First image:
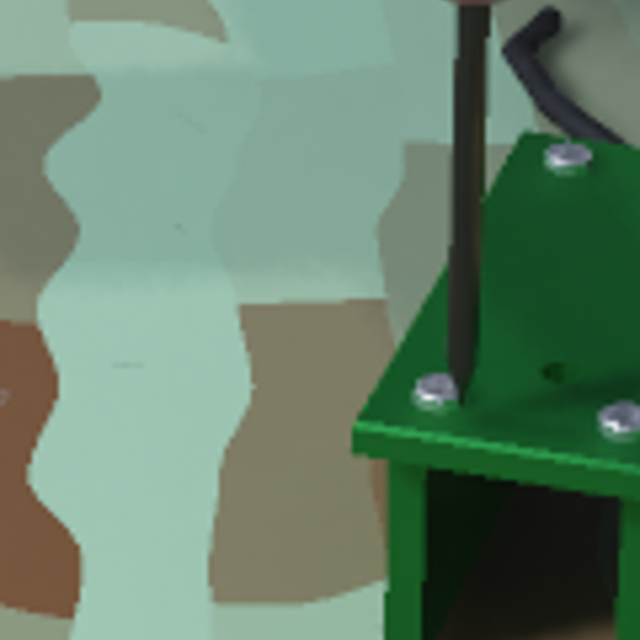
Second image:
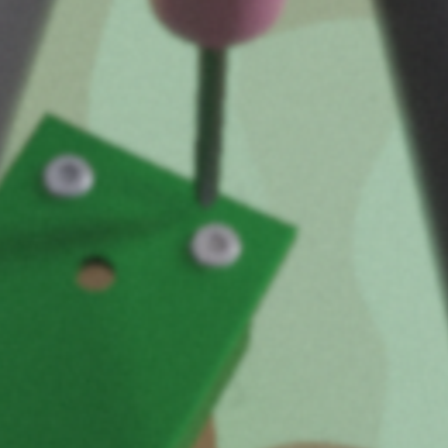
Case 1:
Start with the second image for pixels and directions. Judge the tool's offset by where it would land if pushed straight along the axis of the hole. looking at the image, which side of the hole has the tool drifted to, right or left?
right
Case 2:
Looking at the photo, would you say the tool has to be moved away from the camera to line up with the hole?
No
